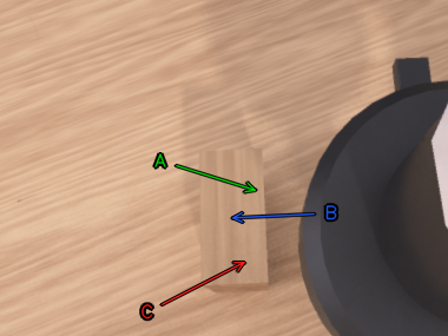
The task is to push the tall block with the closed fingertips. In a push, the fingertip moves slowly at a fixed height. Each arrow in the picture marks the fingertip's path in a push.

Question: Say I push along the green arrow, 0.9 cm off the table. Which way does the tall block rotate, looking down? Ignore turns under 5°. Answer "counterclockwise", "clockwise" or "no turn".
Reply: clockwise
